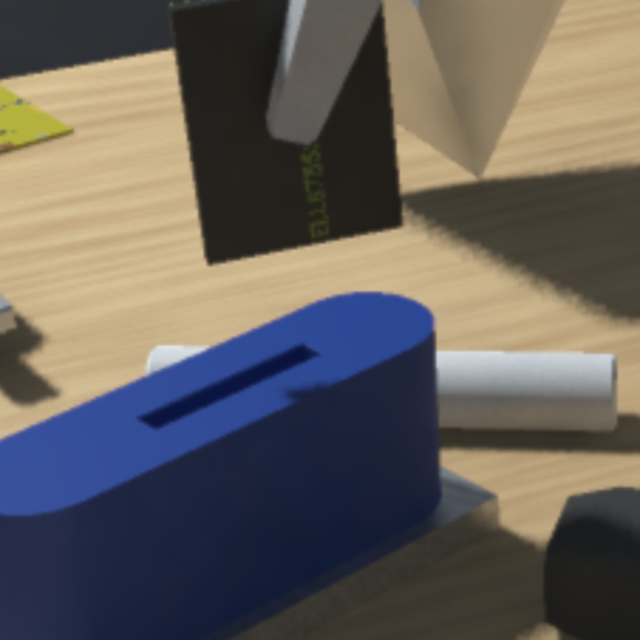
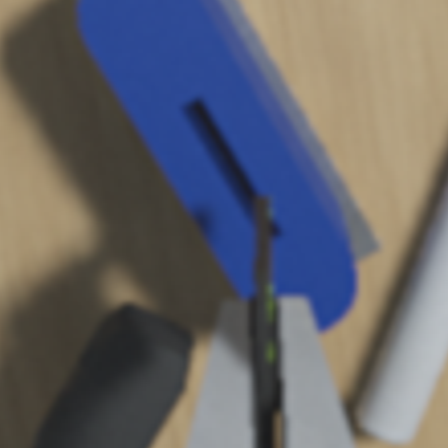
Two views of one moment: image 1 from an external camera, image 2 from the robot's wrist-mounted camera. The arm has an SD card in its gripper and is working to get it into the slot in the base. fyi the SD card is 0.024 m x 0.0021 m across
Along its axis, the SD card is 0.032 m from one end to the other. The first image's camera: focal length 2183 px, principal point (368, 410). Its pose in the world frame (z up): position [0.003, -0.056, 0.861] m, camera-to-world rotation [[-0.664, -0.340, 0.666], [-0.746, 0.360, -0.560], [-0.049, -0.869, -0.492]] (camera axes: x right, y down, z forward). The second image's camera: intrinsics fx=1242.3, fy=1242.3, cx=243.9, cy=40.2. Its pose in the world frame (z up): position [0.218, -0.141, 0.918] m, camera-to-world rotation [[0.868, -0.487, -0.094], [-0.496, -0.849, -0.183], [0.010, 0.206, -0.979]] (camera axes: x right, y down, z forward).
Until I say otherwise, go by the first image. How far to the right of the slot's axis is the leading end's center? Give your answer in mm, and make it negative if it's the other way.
10.0

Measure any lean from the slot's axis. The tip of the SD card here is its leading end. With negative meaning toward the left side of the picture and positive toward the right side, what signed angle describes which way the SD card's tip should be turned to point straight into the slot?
-3°

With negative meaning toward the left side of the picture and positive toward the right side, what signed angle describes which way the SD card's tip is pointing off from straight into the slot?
+3°

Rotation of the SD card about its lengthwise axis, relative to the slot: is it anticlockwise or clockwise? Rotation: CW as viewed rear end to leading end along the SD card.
Clockwise

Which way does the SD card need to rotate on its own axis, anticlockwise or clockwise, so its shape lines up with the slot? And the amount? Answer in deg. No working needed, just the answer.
Anticlockwise, 28 degrees

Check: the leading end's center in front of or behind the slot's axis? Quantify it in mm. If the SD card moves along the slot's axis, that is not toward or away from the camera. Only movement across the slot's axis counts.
Behind, 6.3 mm

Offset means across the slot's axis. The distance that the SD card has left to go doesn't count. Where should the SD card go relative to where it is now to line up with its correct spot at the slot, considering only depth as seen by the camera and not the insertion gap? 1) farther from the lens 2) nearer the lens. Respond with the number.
2
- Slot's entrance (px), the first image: (232, 384)
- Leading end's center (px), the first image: (304, 243)
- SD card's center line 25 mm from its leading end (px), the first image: (281, 47)
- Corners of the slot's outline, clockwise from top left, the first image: (138, 417), (303, 343), (322, 352), (156, 428)
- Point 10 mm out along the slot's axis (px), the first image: (225, 310)
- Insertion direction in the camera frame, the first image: [0.05, 0.87, 0.49]
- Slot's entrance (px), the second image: (231, 172)
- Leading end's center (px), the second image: (265, 276)
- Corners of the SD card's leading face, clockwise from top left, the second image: (255, 195), (270, 195), (276, 355), (261, 355)
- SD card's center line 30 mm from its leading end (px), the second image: (265, 362)
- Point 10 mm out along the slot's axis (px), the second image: (231, 193)
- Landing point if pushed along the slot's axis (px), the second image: (263, 238)
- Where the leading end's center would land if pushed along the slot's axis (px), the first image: (312, 353)
